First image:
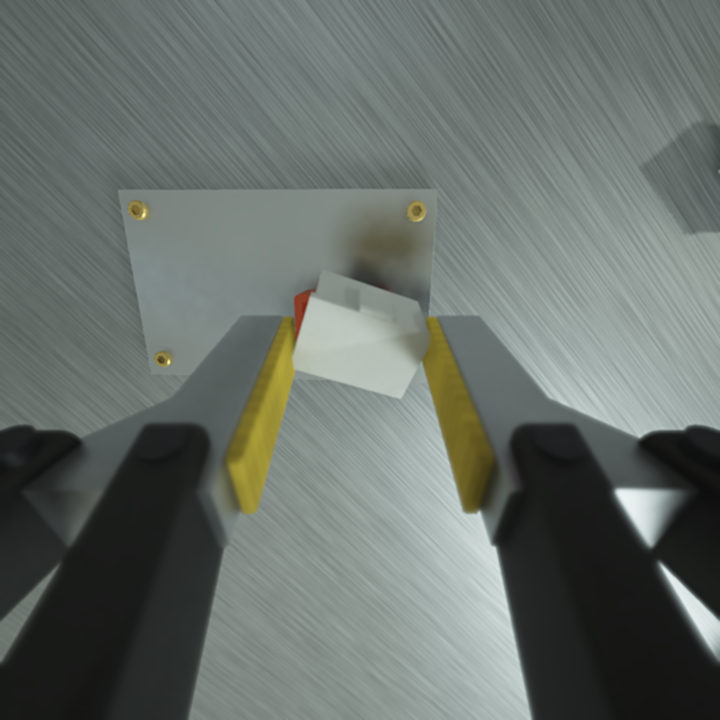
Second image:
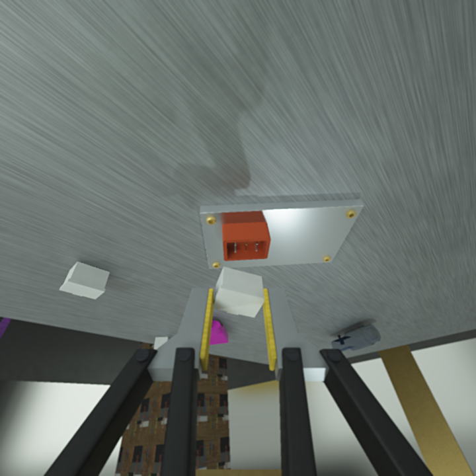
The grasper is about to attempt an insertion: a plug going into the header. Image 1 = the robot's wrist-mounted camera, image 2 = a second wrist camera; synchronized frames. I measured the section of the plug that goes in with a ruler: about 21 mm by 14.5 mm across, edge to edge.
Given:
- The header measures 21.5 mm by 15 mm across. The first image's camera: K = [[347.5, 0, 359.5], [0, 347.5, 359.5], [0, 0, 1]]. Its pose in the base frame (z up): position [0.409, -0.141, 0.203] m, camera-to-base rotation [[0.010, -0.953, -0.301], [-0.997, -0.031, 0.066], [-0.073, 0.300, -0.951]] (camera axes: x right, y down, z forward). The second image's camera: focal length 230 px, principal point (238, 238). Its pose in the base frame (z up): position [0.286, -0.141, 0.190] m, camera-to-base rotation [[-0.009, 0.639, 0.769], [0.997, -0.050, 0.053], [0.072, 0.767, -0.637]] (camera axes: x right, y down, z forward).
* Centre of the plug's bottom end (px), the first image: (359, 315)
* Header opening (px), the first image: (343, 331)
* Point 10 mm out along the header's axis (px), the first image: (338, 340)
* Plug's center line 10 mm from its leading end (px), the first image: (359, 337)
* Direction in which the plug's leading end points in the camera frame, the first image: [0.00, -0.54, 0.84]
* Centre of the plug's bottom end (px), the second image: (238, 280)
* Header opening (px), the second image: (246, 250)
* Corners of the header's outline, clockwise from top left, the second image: (226, 242), (267, 240), (264, 256), (227, 259)
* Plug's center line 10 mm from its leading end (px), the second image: (238, 294)
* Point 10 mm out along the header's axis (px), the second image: (248, 265)
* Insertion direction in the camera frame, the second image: [-0.07, -0.77, 0.64]
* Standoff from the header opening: 14.7 mm
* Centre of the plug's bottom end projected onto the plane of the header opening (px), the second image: (236, 258)
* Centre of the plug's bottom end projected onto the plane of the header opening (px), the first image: (364, 305)

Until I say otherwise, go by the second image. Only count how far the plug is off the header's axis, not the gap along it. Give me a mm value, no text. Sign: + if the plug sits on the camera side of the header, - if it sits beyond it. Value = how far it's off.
-6.6

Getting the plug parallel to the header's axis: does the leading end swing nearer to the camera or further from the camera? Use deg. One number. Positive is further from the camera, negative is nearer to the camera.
-16

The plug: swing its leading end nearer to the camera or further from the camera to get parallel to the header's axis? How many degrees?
16 degrees nearer

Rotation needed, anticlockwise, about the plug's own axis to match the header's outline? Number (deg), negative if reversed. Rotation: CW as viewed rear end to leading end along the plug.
19

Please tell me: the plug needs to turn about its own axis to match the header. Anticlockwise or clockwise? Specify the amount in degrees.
19 degrees anticlockwise

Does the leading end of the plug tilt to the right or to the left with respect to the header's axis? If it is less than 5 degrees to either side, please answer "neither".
neither

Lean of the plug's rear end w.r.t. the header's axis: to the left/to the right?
Left

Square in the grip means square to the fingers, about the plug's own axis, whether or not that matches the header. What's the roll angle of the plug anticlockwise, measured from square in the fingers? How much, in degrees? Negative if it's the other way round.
-19

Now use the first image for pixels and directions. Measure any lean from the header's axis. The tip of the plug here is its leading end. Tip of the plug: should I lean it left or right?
Right.
